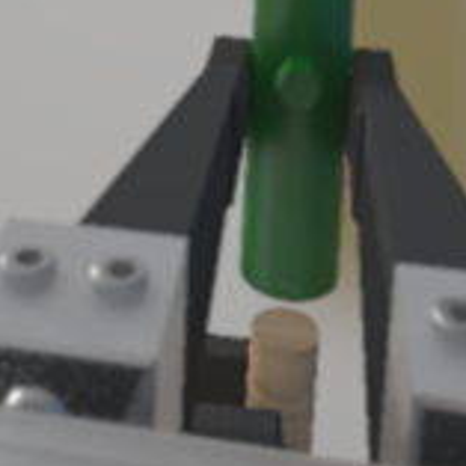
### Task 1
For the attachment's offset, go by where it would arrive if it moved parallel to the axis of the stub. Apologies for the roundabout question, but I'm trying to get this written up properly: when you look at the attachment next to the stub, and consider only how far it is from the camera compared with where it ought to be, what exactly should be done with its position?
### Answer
Move it farther from the camera
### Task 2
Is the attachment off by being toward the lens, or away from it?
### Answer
Toward the lens, 9 mm.
